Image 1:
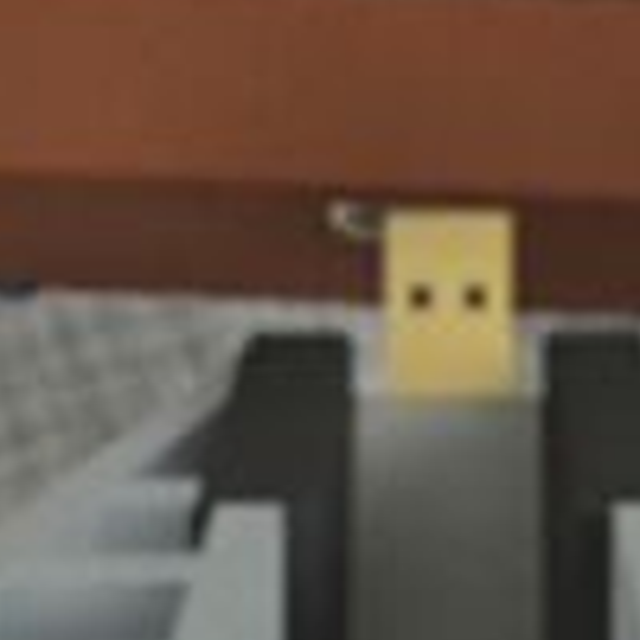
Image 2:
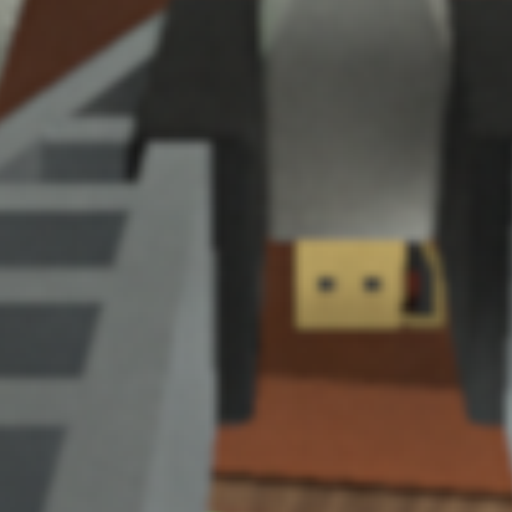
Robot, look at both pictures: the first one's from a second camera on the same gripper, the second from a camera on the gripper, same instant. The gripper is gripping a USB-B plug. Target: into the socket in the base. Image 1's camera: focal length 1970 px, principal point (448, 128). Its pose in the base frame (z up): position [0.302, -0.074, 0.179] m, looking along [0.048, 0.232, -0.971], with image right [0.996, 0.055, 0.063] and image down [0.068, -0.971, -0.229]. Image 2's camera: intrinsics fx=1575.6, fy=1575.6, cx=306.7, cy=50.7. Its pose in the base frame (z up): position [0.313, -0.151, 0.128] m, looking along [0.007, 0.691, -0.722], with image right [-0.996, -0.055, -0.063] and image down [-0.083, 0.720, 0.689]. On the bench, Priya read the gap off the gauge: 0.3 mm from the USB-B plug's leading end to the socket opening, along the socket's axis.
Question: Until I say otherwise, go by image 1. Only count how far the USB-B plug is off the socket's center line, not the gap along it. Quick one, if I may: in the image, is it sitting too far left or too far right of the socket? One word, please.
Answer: right
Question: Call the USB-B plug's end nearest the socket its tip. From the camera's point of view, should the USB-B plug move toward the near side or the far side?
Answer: Toward the far side.
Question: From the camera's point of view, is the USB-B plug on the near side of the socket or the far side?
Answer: The near side.
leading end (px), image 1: (448, 221)
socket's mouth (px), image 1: (406, 221)
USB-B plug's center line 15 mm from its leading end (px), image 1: (448, 448)
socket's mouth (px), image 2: (381, 274)
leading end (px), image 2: (347, 291)
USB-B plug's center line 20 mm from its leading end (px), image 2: (352, 119)
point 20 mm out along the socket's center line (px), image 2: (399, 102)
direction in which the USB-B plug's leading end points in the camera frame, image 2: [0.00, 0.72, 0.69]
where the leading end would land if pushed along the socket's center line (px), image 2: (346, 293)
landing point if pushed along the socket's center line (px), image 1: (448, 217)
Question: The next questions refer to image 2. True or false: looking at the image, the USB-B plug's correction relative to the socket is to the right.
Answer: True
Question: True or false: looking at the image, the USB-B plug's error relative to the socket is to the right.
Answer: False
